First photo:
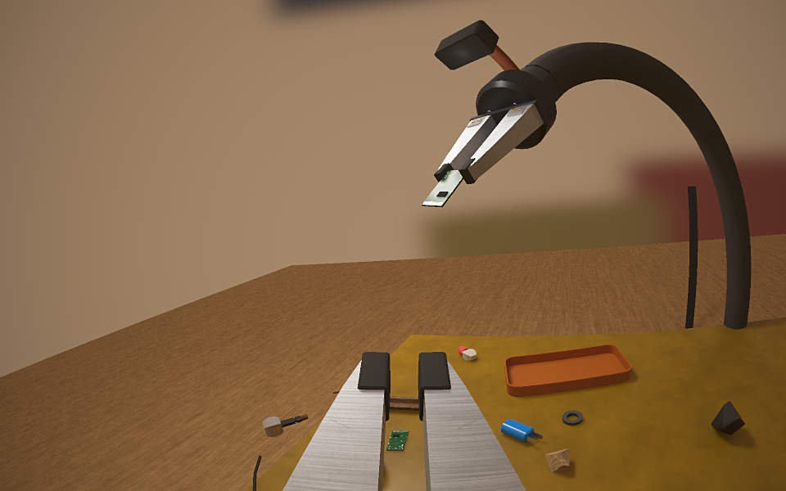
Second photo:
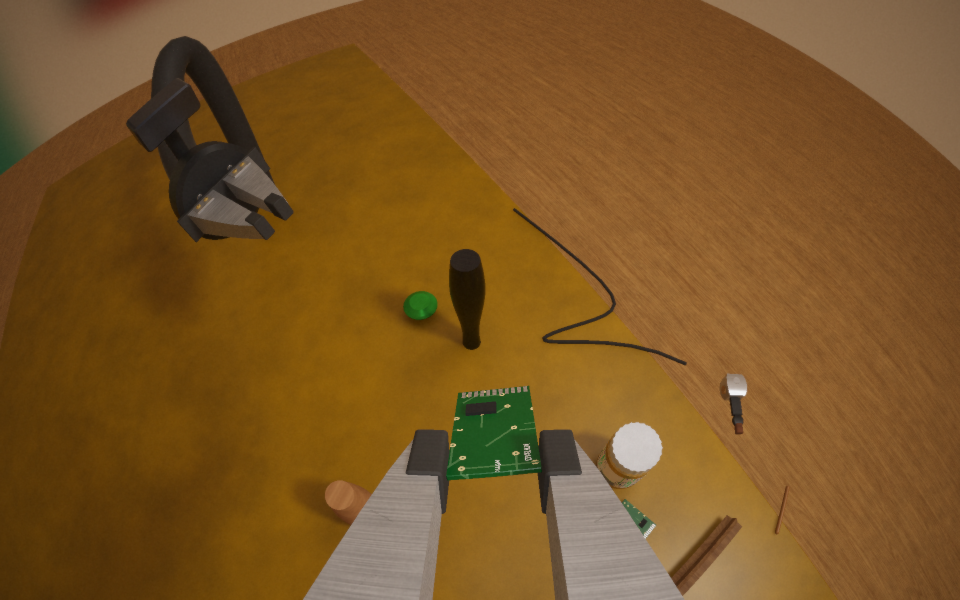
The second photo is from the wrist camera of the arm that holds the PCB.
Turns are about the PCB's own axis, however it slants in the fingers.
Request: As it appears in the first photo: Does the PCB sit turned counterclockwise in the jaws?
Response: No
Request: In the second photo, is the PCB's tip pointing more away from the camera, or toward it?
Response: Away
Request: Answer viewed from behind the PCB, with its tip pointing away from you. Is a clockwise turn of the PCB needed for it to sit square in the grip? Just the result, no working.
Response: Yes
